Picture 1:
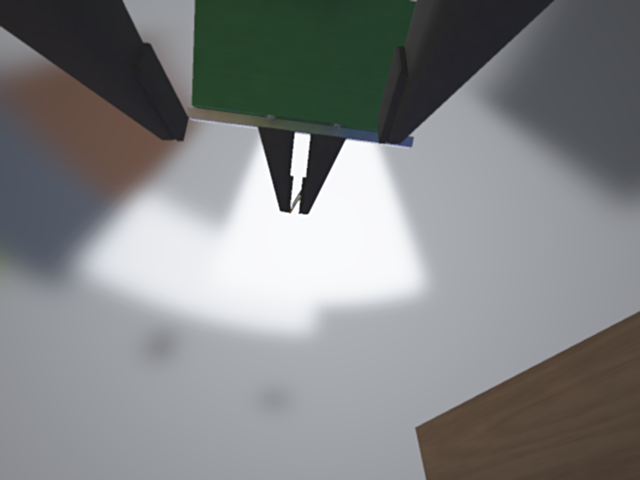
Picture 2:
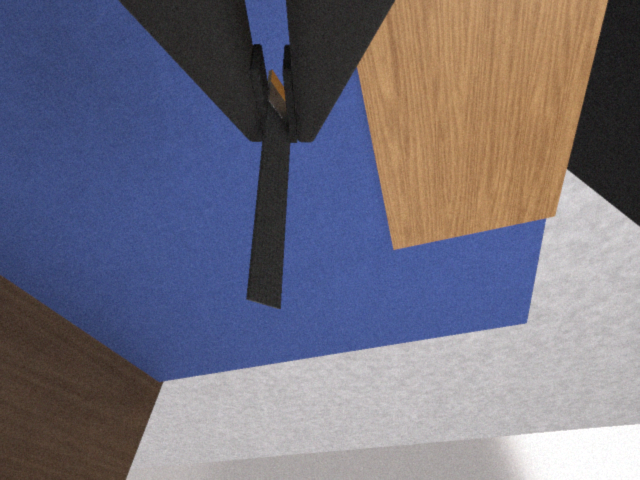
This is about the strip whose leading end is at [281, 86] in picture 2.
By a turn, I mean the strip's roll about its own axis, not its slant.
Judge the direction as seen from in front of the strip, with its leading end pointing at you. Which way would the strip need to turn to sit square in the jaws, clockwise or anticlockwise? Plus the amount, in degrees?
Anticlockwise, 24.7°
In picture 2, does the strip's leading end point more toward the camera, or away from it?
Away
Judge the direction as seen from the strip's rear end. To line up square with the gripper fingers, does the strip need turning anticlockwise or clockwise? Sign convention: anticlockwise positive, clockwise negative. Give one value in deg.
-24.7
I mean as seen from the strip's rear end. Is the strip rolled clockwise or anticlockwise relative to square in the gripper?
Anticlockwise
